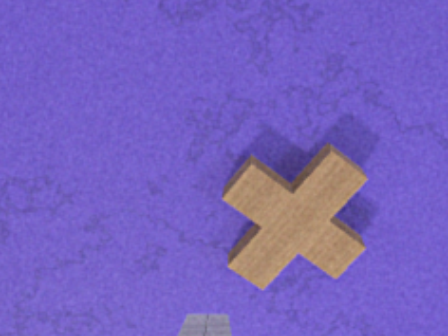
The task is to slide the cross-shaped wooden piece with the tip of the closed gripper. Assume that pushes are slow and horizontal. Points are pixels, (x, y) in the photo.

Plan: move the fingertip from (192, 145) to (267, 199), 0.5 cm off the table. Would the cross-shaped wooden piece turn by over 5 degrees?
No.
